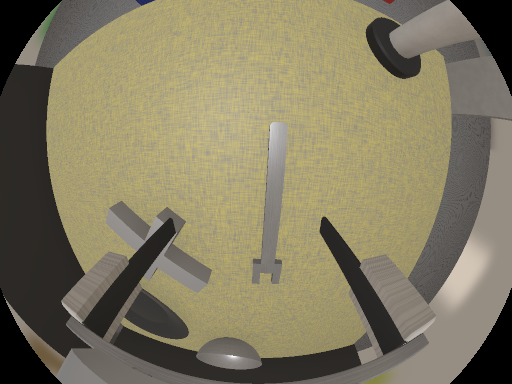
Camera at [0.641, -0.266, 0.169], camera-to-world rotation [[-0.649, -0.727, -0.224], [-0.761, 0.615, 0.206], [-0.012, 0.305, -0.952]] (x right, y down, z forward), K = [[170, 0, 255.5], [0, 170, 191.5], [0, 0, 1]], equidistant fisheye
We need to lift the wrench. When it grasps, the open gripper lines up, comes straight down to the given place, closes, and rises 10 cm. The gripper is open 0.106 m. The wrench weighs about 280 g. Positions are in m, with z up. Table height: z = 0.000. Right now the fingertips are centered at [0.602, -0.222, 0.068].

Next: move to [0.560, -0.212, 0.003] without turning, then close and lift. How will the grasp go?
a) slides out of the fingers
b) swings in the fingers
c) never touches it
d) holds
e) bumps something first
d
